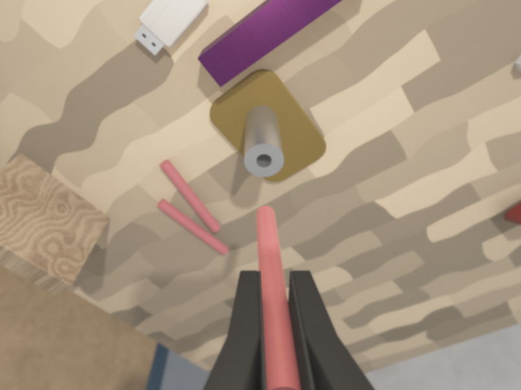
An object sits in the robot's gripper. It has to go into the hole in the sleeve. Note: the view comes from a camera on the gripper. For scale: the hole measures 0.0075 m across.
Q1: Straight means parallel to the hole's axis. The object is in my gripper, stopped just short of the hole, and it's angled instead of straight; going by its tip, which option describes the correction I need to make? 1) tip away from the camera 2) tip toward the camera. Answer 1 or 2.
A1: 2
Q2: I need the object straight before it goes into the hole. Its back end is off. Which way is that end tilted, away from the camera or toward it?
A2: Toward the camera.
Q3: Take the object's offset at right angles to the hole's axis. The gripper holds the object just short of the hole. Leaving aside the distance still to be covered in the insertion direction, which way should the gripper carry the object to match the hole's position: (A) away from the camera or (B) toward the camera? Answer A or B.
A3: B
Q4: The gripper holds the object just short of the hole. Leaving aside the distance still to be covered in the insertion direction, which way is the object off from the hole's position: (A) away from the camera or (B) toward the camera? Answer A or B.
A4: A
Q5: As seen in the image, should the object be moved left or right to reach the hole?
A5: Right
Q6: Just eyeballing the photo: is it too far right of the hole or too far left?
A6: It's too far left.
